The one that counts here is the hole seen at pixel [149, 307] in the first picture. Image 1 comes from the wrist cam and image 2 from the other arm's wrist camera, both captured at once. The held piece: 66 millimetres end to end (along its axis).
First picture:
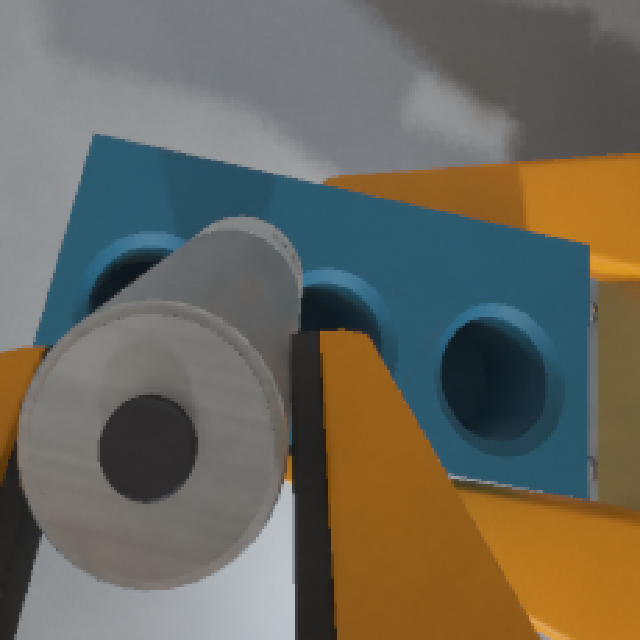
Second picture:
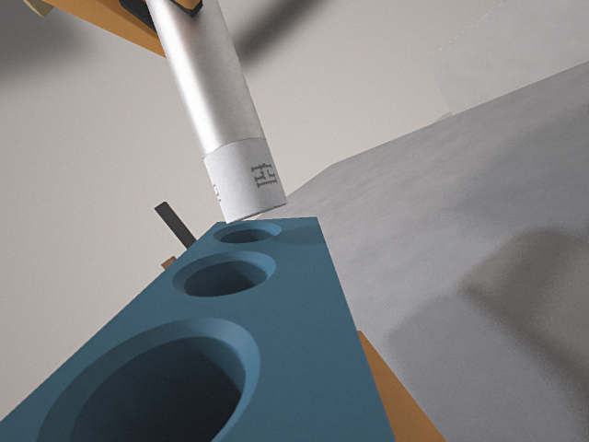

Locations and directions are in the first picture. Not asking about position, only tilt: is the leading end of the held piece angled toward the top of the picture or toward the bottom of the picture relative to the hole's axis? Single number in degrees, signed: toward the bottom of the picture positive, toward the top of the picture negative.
-14
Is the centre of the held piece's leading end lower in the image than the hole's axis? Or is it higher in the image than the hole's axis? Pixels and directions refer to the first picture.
higher
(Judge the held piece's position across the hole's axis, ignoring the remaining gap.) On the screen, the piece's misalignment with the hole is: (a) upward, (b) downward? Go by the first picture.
(a) upward
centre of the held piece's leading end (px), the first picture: (241, 278)
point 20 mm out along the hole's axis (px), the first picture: (157, 299)
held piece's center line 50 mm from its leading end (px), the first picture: (186, 377)
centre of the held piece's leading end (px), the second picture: (258, 214)
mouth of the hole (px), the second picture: (248, 231)
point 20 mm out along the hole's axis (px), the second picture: (241, 171)
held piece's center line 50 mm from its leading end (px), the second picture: (197, 42)
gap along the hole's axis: 9 mm
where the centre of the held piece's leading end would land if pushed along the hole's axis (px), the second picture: (261, 242)
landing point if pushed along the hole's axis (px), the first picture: (232, 283)
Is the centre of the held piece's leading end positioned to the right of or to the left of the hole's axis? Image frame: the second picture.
right
